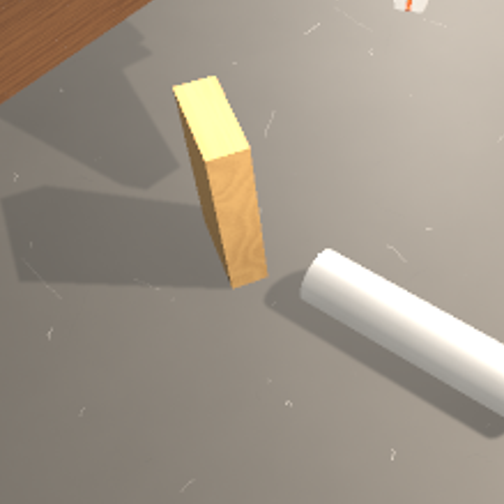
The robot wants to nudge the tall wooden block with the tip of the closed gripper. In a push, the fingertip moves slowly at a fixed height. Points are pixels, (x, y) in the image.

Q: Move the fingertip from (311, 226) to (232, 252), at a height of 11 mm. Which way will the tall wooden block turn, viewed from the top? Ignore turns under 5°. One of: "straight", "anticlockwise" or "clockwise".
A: clockwise

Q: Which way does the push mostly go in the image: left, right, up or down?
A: left
